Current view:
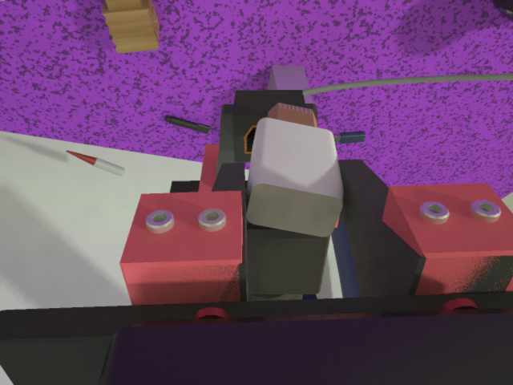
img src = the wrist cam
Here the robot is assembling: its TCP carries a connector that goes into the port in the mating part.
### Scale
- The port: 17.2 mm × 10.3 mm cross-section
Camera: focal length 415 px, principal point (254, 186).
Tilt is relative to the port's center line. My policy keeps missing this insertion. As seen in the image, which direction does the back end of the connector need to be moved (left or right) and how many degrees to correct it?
Right, 3 degrees

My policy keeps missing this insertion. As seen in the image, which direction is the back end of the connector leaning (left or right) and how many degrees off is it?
Left, 3 degrees

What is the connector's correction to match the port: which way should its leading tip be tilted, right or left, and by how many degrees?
Left, 3 degrees

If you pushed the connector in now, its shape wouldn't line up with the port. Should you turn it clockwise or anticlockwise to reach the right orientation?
Turn it anticlockwise.

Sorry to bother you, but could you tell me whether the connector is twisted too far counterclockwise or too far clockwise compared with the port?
Clockwise

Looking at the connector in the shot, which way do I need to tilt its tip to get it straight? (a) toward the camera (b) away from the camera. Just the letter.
a

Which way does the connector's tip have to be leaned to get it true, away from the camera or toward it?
Toward

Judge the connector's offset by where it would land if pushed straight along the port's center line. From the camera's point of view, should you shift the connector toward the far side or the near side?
The far side

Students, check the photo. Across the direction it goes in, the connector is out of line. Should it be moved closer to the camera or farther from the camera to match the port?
Farther

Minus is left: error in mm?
8.3 mm

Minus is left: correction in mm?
-8.3 mm

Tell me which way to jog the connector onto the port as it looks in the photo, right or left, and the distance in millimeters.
Left, 8.3 millimeters
